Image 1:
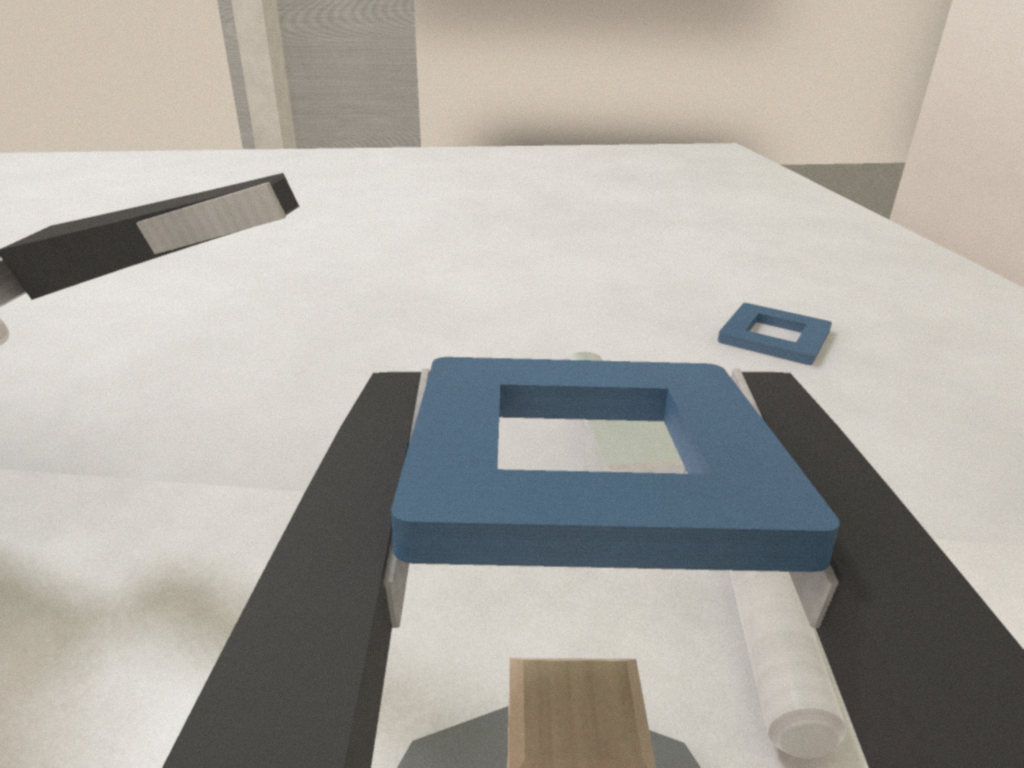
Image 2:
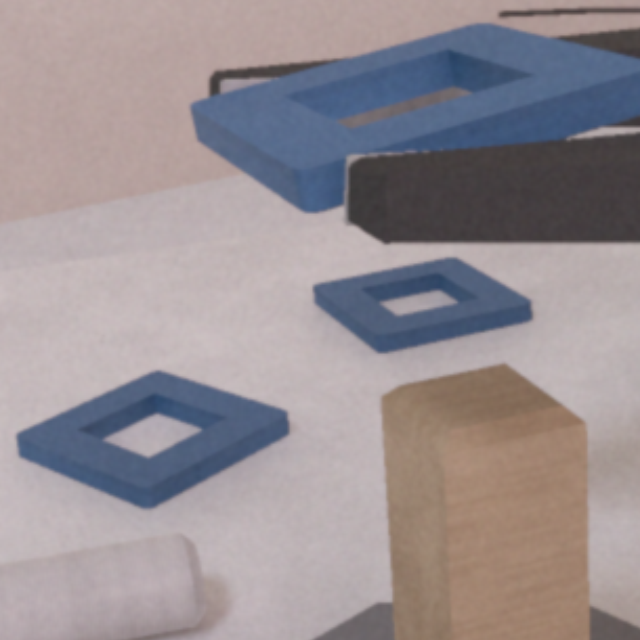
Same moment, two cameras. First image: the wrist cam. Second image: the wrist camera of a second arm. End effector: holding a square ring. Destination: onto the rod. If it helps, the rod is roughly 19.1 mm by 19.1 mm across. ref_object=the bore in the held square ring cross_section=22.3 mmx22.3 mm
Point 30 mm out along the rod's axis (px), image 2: (470, 165)
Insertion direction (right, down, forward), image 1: [-0.01, 0.87, 0.50]
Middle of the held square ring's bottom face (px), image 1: (590, 460)
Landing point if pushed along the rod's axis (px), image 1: (573, 659)
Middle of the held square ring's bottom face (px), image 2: (410, 126)
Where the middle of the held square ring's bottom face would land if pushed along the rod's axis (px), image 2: (424, 407)
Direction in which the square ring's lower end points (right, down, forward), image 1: [-0.03, 0.92, 0.39]
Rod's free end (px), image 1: (579, 706)
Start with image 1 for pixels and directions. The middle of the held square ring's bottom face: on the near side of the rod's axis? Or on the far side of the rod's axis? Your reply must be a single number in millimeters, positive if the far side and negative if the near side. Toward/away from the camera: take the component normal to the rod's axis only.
+8
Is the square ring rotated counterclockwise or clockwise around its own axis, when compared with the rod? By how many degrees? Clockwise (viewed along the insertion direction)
0°
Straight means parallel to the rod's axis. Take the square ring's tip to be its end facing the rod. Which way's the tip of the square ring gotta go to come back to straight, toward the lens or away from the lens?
Away
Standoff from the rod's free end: 36 mm
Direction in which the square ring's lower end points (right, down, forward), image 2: [0.21, 0.93, 0.31]
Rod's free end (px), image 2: (479, 394)
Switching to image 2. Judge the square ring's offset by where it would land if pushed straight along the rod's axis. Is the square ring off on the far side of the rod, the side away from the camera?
No
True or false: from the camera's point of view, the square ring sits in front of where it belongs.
True
